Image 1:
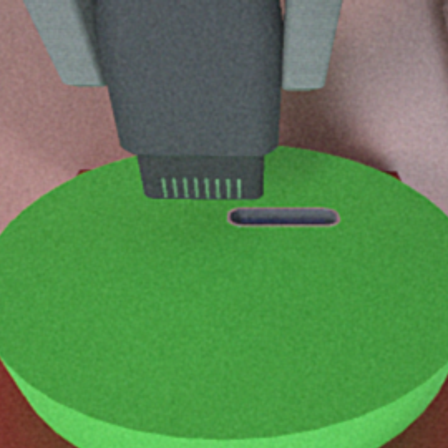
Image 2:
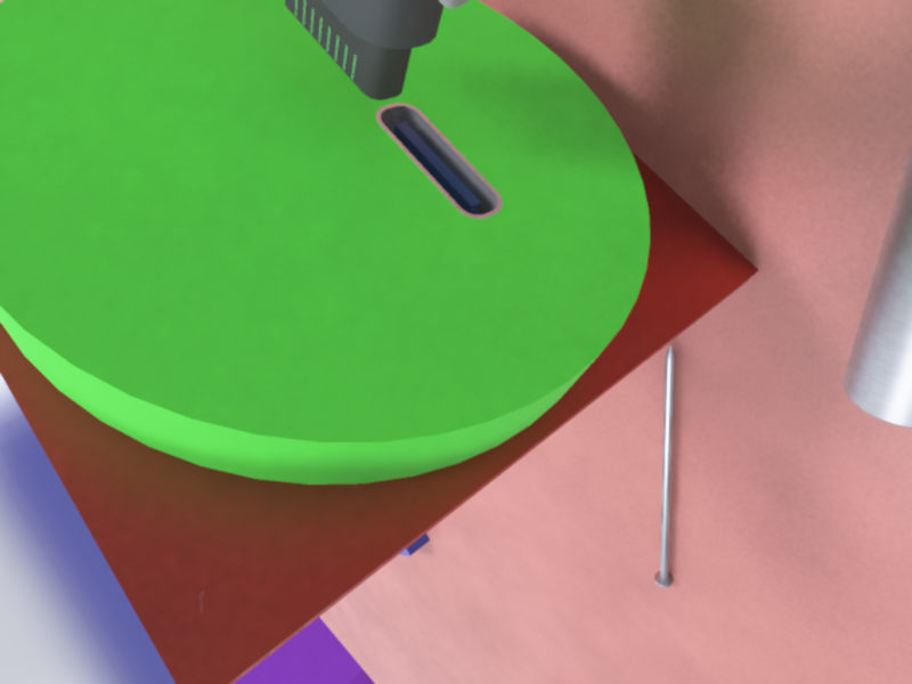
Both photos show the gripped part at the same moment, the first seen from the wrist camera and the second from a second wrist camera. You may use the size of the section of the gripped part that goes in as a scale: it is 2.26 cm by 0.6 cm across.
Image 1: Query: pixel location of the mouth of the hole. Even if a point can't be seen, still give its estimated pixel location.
(283, 216)
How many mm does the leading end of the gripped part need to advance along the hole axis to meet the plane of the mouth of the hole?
8.7 mm
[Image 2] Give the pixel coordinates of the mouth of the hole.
(438, 158)
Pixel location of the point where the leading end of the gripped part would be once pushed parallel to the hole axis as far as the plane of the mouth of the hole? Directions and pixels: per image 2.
(335, 100)
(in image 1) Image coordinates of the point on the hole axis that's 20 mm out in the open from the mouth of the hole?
(289, 112)
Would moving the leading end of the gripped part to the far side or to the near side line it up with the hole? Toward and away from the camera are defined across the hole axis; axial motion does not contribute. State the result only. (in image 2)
Near side
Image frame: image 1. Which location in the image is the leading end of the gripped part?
(204, 192)
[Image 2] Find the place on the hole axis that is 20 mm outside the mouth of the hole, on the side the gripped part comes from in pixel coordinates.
(478, 29)
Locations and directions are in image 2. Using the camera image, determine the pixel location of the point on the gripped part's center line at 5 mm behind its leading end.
(346, 11)
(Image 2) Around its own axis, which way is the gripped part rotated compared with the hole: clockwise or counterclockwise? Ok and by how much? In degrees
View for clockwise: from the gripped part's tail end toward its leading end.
Clockwise, 1.3°
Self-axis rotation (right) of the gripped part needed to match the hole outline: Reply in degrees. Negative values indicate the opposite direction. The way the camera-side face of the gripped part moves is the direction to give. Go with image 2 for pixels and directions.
+1.3
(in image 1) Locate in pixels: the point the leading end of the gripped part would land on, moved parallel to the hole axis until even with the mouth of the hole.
(207, 234)
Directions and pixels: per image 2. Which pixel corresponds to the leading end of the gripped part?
(342, 46)
